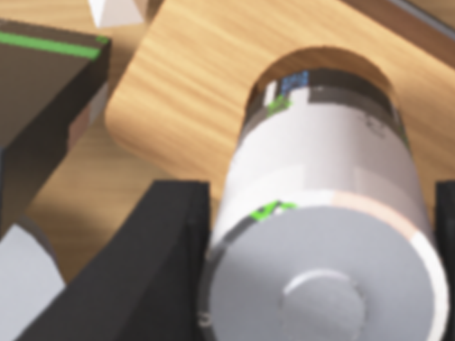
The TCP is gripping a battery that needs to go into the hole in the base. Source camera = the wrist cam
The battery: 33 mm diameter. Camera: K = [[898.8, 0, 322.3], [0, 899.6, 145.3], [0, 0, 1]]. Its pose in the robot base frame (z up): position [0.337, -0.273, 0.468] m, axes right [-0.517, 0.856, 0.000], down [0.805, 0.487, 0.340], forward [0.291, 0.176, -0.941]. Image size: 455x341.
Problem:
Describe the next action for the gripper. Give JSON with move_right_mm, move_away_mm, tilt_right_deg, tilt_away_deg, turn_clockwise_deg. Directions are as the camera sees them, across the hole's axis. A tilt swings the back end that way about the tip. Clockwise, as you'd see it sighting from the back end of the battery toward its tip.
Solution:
{"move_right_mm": 0.1, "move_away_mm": -0.2, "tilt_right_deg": 0, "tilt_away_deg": 0, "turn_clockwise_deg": 0}

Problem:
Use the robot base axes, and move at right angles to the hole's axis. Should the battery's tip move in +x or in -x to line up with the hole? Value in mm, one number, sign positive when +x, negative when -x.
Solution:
-0.2

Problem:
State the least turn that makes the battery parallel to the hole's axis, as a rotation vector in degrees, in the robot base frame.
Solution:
[0, 0, 0]
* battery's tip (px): (322, 149)
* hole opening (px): (322, 123)
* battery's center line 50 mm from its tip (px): (322, 269)
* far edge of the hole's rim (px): (323, 196)
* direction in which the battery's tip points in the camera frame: [0.00, -0.34, 0.94]
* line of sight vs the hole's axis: 18 degrees
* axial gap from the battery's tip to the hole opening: 15.2 mm
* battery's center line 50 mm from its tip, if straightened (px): (322, 269)
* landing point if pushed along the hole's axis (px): (322, 124)
